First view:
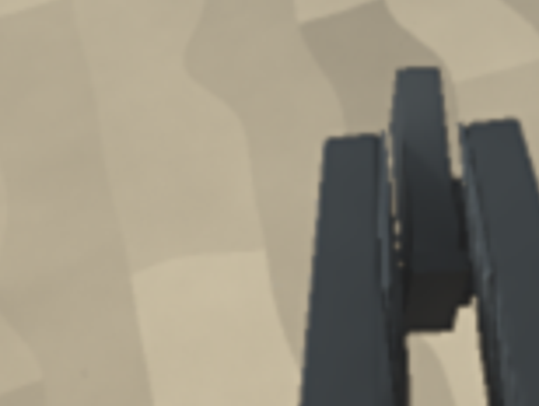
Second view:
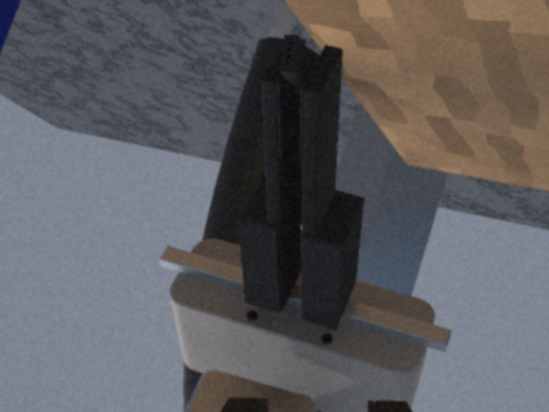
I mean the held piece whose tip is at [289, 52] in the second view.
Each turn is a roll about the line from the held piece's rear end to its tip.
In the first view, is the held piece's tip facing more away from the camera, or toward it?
away

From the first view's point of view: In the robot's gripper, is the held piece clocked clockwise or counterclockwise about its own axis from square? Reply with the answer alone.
clockwise
